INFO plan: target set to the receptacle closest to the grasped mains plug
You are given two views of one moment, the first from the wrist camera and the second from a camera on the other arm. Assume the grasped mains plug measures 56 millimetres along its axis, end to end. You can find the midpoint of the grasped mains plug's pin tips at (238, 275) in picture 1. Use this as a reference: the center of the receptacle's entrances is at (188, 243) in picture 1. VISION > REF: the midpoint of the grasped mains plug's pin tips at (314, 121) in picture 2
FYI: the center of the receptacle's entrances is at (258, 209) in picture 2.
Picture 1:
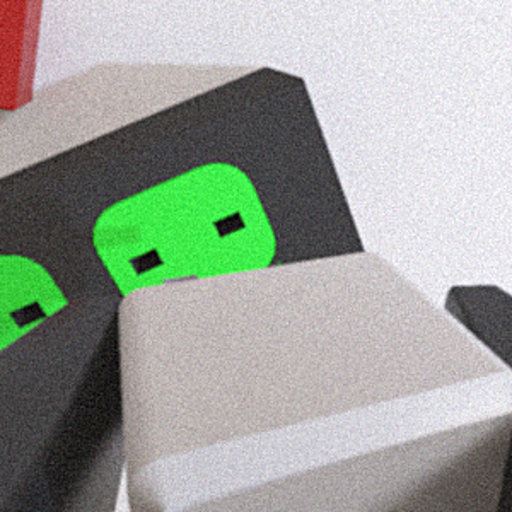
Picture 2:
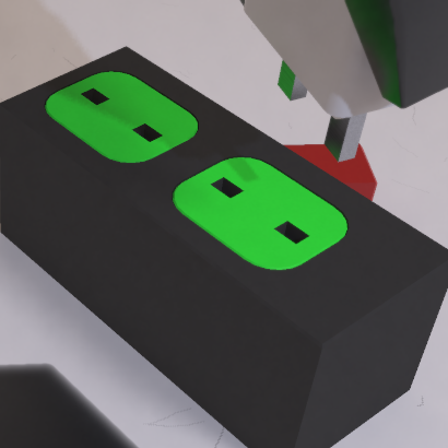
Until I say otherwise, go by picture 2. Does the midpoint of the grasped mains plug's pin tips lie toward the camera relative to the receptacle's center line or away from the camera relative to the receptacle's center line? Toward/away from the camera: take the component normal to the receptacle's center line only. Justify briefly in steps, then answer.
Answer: Picture 2: leading end at (314, 121), receptacle at (258, 209)
Picture 1: leading end at (238, 275), receptacle at (188, 243)
Let g be the gap along the axis, d the offset away from picture 2's camera, and s the offset to the right in picture 2
s ≈ 8.5 mm
In picture 2 it looks 21.8 mm out along the axis: 0.77 g + 0.63 d - 0.01 s = 21.8
In picture 1 it looks 7.5 mm out along the axis: 0.36 g - 0.56 d - 0.75 s = 7.5
Solving: g = 31.9 mm, d = -4.3 mm
Answer: toward

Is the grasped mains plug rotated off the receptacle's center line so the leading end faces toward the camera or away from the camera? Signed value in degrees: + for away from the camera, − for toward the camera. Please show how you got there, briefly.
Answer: Leading end at (314, 121)
30 mm back along its center line: (340, 11)
If it were straight, that would be at (340, 4)
The difference has a component of 6.6 px toward the camera
At about 2.42 px/mm, that's 6.6 / 2.42 = 2.7 mm
Its tail end leans asin(2.7 / 30) = 5° that way, so its leading end points away from the camera
Answer: +5

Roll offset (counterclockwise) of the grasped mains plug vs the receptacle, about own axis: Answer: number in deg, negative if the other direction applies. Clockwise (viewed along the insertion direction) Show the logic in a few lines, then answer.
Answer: Across its leading end, its midline runs from (306, 123) to (322, 119)
Matched to the receptacle, that would run from (308, 125) to (320, 117)
So it's rolled about 19° clockwise
Answer: -19
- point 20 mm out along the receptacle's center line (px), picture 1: (192, 276)
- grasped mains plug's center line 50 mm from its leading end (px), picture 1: (334, 472)
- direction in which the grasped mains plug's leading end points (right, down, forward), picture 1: [-0.32, -0.38, 0.87]
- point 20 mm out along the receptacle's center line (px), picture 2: (271, 145)
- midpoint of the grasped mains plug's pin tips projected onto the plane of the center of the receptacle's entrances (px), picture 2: (290, 226)
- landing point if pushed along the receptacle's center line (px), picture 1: (221, 222)

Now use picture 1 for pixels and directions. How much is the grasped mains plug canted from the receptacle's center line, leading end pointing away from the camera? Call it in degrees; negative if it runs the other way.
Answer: -3

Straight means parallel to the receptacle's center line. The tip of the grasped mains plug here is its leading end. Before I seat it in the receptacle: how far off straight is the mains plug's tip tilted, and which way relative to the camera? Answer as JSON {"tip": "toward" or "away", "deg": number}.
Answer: {"tip": "toward", "deg": 3}
